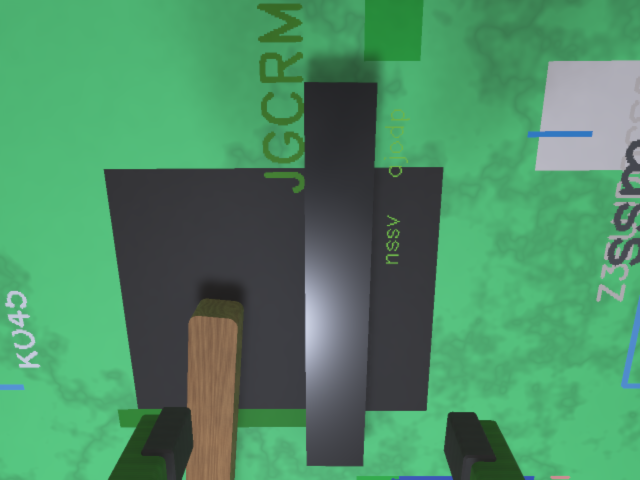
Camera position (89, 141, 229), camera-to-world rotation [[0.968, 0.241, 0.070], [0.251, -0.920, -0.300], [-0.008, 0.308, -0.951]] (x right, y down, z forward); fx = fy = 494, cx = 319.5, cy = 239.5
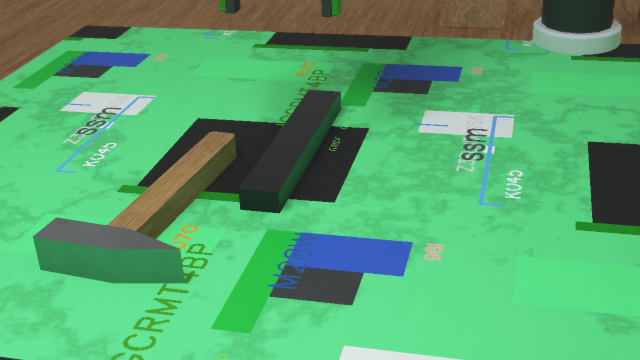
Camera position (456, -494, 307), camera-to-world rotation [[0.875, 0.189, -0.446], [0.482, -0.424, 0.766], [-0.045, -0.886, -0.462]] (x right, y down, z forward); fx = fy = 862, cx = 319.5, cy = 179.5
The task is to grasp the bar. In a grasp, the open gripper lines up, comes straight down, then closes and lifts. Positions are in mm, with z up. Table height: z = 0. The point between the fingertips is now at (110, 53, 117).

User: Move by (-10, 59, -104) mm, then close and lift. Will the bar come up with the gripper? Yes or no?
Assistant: Yes

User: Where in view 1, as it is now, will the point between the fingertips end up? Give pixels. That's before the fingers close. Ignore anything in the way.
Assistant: (333, 156)

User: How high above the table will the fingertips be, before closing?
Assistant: 13 mm
